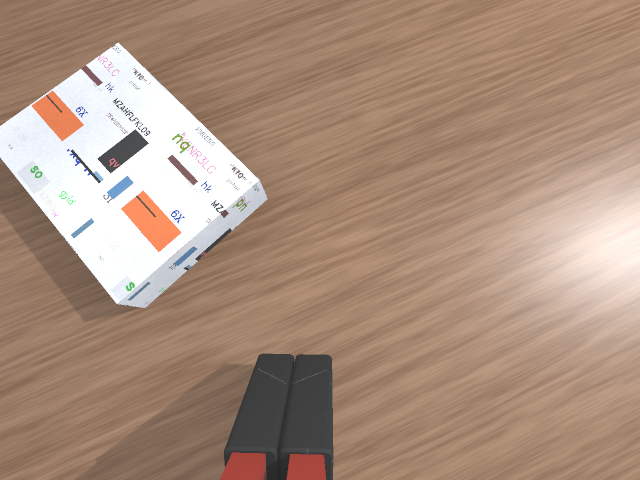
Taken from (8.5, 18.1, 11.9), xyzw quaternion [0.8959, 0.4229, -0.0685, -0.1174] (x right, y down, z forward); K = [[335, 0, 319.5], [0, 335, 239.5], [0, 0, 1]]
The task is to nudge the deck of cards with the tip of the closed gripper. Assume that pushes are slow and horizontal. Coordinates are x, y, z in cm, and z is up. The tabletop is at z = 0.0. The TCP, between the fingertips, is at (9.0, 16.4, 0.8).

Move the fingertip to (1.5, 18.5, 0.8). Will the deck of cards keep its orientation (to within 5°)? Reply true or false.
false
